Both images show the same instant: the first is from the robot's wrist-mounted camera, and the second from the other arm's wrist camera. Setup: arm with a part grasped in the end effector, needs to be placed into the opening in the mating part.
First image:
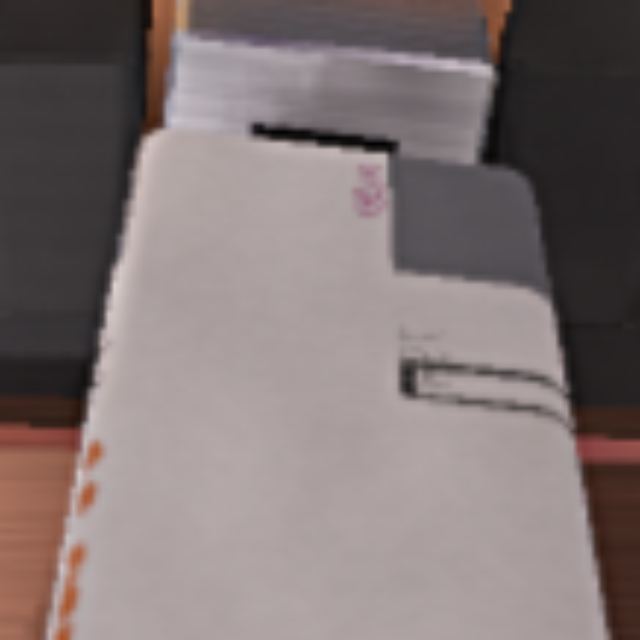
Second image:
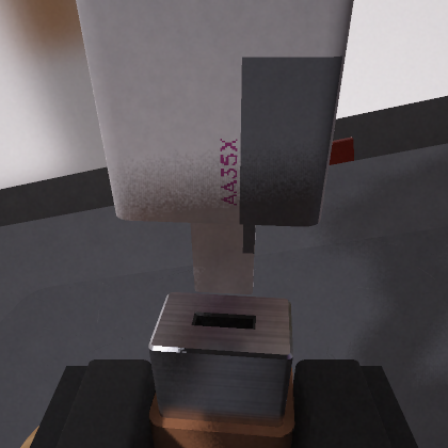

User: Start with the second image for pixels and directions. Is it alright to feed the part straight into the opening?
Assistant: Yes. It's lined up and straight, so push it straight in.
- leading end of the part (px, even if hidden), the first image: x=321, y=190
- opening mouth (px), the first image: x=321, y=156
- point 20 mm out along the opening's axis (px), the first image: x=320, y=331
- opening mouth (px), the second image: x=224, y=320
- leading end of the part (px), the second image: x=224, y=289
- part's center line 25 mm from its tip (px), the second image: x=221, y=29
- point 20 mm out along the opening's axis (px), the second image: x=223, y=155
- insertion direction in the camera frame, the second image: [0.00, 0.78, 0.63]
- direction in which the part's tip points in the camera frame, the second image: [0.01, 0.78, 0.63]
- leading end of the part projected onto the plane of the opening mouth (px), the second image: x=224, y=319
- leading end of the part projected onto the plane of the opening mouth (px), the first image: x=321, y=154
